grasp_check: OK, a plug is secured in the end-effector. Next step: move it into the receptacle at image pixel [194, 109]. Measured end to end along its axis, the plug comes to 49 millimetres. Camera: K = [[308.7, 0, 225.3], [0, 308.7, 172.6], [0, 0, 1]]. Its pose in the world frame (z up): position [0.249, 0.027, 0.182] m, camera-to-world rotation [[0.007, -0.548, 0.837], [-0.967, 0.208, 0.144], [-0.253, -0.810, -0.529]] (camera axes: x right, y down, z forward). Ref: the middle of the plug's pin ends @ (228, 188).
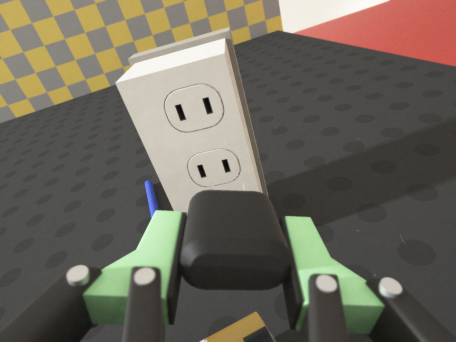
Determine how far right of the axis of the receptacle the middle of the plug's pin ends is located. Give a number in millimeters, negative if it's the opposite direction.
18

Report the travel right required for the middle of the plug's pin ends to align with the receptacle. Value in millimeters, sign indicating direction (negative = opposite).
-18

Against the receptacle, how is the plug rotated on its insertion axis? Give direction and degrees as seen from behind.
Clockwise 18°

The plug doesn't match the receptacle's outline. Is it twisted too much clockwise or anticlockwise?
clockwise

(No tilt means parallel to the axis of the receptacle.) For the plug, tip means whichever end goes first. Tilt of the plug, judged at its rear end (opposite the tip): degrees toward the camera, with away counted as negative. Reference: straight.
11°

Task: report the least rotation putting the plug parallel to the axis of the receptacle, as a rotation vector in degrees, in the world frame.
[0, -10, -5]

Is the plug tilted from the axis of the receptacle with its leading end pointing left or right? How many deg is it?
Left, 1°

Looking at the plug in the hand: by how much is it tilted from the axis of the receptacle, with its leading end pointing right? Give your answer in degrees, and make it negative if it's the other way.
-1

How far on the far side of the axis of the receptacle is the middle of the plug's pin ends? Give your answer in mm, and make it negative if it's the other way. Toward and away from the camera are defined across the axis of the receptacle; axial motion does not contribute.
18

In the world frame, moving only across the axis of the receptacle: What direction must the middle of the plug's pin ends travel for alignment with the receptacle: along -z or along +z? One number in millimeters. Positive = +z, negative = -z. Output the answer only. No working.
23

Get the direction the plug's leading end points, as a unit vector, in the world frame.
[0.98, 0.09, -0.17]

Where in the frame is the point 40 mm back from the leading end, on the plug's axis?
(234, 251)

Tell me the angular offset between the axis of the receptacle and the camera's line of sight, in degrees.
22°

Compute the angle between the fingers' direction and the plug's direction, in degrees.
11°

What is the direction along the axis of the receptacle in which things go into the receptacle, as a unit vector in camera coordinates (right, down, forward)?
[0.01, -0.55, 0.84]
